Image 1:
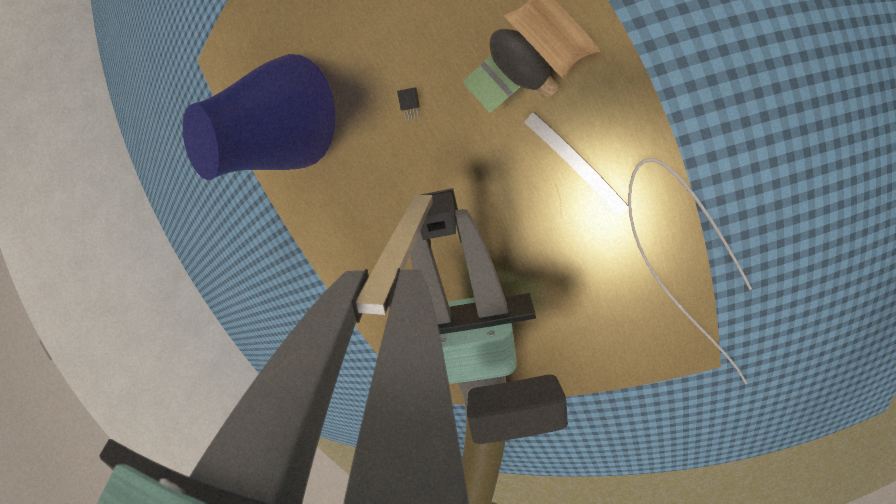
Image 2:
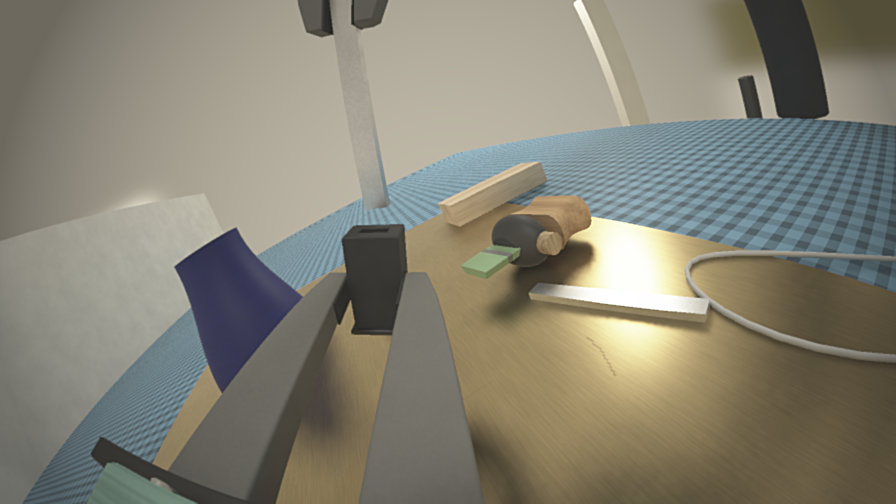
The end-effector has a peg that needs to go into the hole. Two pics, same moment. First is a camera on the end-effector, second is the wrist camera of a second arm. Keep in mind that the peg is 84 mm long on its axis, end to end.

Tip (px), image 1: [423, 198]
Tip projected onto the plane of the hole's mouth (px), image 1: [424, 196]
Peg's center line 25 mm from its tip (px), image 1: [412, 220]
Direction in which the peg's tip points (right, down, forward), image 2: [0.13, 0.91, 0.40]
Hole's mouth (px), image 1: [436, 226]
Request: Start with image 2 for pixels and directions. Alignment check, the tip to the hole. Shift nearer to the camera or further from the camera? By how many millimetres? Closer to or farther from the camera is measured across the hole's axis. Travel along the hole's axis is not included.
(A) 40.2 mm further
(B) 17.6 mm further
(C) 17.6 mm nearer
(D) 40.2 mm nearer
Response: C
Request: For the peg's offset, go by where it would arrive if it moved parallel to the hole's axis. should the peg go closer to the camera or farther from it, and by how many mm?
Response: closer to the camera, 17.6 mm
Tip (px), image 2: [377, 207]
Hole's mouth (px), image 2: [373, 230]
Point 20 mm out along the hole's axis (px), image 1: [434, 243]
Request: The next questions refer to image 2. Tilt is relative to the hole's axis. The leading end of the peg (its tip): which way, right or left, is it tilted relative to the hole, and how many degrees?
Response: Right, 7°
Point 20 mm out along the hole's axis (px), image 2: [368, 168]
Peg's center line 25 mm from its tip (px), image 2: [364, 140]
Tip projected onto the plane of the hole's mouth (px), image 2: [378, 215]
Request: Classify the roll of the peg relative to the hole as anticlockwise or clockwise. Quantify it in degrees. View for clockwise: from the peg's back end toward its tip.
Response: 10° clockwise
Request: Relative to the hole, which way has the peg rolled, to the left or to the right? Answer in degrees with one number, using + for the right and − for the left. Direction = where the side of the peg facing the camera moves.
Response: -10
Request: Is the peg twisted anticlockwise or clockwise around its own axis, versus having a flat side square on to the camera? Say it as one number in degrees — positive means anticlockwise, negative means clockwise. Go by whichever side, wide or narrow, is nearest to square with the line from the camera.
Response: -25
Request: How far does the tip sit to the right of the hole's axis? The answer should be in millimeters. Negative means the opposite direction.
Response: 2.1
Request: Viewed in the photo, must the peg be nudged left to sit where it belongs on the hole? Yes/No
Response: Yes
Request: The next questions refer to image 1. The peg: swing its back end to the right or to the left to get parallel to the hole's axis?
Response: Right
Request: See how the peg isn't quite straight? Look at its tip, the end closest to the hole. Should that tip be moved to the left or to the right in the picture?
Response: Left
